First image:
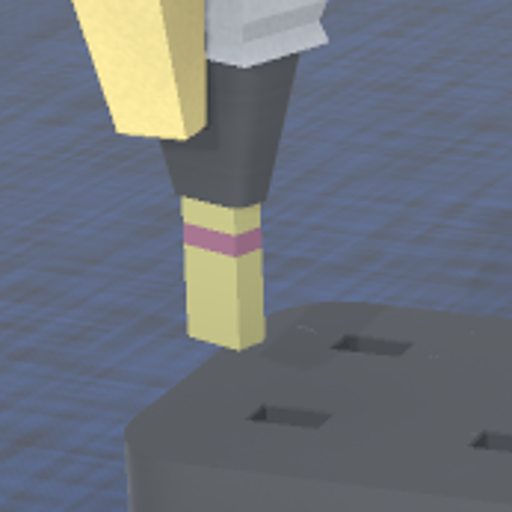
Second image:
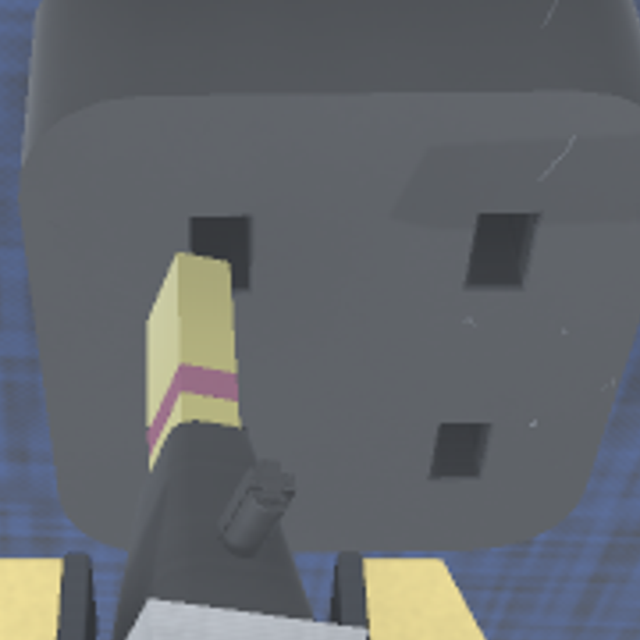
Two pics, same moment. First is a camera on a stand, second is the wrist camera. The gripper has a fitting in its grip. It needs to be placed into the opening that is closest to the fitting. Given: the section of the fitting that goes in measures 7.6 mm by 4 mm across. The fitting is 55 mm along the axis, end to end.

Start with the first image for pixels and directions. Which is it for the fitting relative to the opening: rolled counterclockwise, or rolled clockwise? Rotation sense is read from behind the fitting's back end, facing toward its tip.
Clockwise

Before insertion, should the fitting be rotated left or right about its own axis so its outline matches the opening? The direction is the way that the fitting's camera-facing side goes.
Right

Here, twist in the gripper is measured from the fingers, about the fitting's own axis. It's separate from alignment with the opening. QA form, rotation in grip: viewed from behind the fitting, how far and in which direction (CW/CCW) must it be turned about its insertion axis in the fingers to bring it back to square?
18° CCW

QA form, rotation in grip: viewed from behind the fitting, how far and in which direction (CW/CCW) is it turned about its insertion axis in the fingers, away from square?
18° CW
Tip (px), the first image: x=226, y=338
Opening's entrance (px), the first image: x=290, y=415
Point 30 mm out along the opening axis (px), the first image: x=276, y=156
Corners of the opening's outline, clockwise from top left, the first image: x=247, y=419, x=265, y=404, x=334, y=412, x=316, y=427
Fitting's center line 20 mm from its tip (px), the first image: x=219, y=163
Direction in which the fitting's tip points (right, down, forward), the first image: [-0.01, 0.94, 0.34]
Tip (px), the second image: x=187, y=290
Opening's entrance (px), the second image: x=221, y=256
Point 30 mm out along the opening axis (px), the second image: x=230, y=569
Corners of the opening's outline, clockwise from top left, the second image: x=192, y=218, x=251, y=218, x=249, y=291, x=193, y=292
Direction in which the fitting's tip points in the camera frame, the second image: [-0.04, -0.79, 0.62]
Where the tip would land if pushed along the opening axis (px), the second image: x=186, y=202
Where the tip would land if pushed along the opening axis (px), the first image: x=231, y=418
